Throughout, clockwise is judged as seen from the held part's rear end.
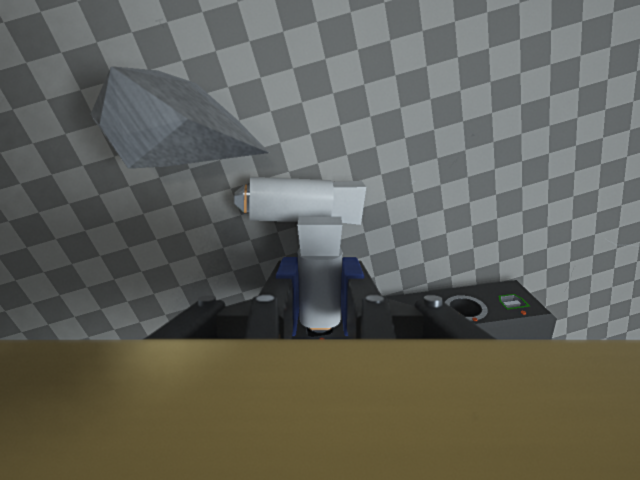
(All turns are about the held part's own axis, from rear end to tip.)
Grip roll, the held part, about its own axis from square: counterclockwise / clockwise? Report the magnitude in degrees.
0.0°
